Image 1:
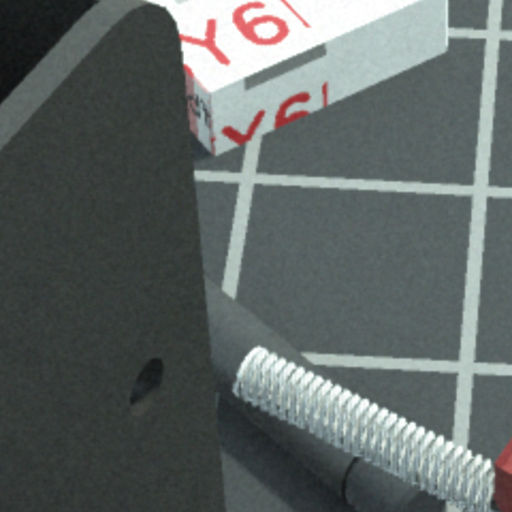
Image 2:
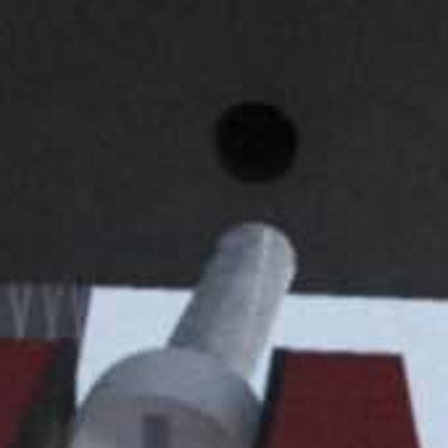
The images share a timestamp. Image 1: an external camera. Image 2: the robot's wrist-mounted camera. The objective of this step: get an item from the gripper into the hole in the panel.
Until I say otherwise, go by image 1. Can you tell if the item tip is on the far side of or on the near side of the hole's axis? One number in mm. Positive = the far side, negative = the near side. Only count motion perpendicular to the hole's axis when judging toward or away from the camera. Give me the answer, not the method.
3.0
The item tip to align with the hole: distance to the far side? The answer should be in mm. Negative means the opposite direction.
-3.0
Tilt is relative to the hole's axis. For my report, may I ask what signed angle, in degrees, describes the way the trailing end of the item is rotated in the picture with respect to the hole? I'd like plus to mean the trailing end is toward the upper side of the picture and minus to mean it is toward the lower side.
-4°
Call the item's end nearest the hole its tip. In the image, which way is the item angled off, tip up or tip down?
Tip up
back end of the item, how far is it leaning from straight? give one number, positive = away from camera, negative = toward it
+2°
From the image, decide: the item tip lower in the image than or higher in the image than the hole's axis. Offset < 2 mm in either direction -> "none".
higher
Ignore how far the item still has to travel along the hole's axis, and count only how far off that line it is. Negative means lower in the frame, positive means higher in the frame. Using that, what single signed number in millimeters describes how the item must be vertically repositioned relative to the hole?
-5.5 mm
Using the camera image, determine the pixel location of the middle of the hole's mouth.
[146, 386]
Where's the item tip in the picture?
[247, 371]
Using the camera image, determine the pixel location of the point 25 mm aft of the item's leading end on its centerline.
[455, 475]
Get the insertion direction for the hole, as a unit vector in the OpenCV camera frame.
[-0.90, -0.35, 0.27]
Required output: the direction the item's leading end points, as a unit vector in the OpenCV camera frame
[-0.87, -0.42, 0.24]
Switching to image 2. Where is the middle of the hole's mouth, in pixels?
[254, 143]
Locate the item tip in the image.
[255, 260]
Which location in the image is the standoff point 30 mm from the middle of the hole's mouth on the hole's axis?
[218, 289]
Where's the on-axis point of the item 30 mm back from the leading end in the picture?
[184, 415]
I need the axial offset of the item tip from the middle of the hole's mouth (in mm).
8.6 mm
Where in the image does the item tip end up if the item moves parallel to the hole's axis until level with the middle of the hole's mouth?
[263, 220]
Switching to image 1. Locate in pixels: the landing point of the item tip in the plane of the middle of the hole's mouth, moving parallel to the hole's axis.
[177, 342]
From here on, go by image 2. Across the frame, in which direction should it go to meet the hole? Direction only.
left
